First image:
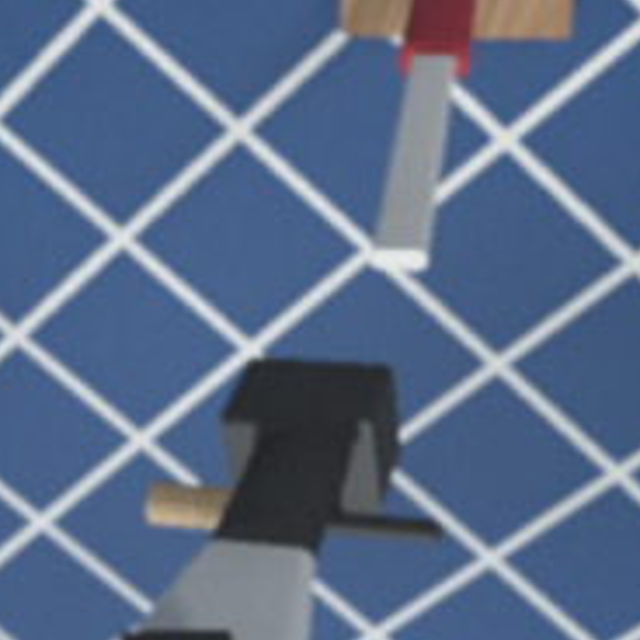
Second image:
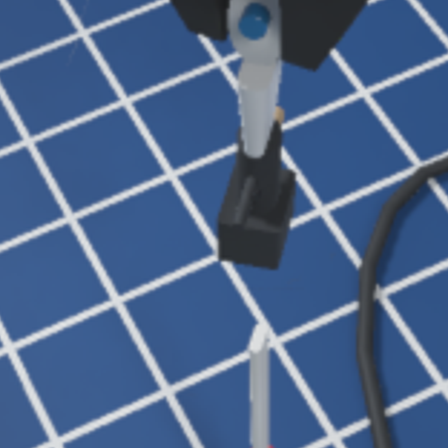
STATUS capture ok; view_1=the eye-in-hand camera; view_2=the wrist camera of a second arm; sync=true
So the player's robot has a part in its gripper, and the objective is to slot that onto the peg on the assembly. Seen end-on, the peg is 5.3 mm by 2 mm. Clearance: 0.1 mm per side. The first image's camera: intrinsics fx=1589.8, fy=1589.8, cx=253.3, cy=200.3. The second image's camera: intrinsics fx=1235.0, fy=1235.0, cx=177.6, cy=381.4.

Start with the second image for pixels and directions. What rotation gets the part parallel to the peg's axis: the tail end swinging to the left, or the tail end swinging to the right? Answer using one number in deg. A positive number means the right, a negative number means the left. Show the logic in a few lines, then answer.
Leading end at (255, 235)
30 mm back along its center line: (261, 74)
If it were straight, that would be at (253, 94)
The difference has a component of 9.0 px to the right
At about 7.98 px/mm, that's 9.0 / 7.98 = 1.1 mm
Its tail end leans asin(1.1 / 30) = 2° that way, so its leading end points to the left
Answer: -2
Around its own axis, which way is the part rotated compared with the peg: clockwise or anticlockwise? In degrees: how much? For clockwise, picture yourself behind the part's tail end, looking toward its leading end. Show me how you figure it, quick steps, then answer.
Across its leading end, its midline runs from (225, 230) to (286, 240)
Matched to the peg, that would run from (226, 228) to (285, 242)
So it's rolled about 4° anticlockwise
Answer: 4° anticlockwise
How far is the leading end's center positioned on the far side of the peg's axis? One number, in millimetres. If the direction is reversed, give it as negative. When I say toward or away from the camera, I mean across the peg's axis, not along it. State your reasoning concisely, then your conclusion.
The second image: leading end at (255, 235), peg at (258, 337)
The first image: leading end at (325, 403), peg at (398, 259)
Let g be the gap along the axis, d the offset away from the second image's camera, and s the offset to the right in the second image
s ≈ -0.1 mm
In the second image it looks 14.9 mm out along the axis: 0.51 g + 0.86 d = 14.9
In the first image it looks -3.8 mm across the axis (right is positive): -0.89 d - 0.45 s = -3.8
Solving: g = 21.9 mm, d = 4.3 mm
Answer: 4.3
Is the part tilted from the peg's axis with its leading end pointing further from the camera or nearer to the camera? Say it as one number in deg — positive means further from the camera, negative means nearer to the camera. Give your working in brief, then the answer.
Leading end at (255, 235)
30 mm back along its center line: (261, 74)
If it were straight, that would be at (253, 94)
The difference has a component of 21.1 px further from the camera
At about 6.04 px/mm, that's 21.1 / 6.04 = 3.5 mm
Its tail end leans asin(3.5 / 30) = 7° that way, so its leading end points nearer to the camera
Answer: -7
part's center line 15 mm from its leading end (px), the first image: (276, 517)
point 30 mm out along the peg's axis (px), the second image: (256, 226)
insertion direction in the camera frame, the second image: [0.07, 0.48, 0.87]
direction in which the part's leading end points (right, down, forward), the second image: [0.03, 0.58, 0.81]
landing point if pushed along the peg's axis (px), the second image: (257, 314)
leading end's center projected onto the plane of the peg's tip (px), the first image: (355, 270)
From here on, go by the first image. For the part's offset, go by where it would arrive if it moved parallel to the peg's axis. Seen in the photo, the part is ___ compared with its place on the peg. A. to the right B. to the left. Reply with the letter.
B
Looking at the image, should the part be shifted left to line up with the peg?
No
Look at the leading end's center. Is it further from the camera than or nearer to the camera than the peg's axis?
further
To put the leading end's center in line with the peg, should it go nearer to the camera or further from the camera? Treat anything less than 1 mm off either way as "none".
nearer
